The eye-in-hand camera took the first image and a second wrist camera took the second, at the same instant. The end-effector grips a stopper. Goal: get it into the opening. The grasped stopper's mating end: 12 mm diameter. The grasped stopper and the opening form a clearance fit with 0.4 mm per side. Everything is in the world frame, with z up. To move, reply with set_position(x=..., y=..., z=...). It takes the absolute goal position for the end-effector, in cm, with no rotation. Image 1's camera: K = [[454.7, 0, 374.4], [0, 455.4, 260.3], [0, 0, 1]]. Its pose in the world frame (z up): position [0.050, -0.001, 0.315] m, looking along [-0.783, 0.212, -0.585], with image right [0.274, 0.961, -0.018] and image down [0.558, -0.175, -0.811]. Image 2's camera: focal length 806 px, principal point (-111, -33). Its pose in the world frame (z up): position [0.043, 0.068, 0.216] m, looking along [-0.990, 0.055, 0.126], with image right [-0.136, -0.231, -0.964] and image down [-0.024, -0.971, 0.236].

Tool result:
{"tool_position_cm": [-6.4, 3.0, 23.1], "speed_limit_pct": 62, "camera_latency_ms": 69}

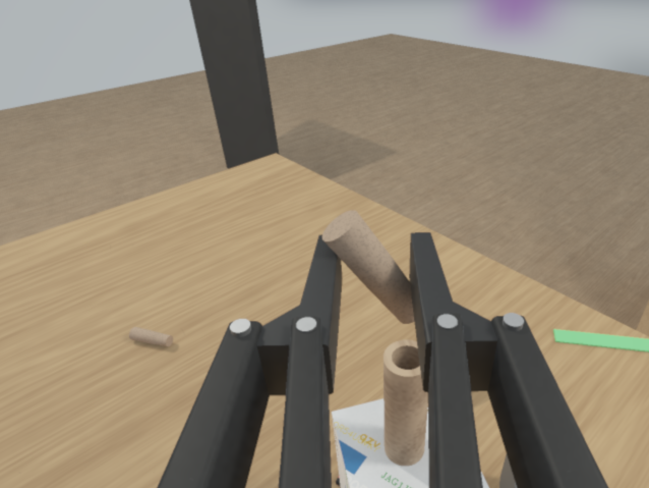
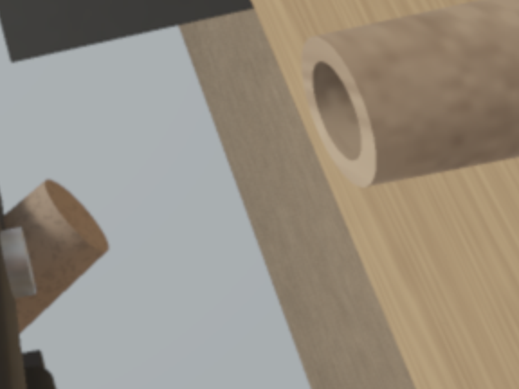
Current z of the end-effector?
23.1 cm
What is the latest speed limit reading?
62%
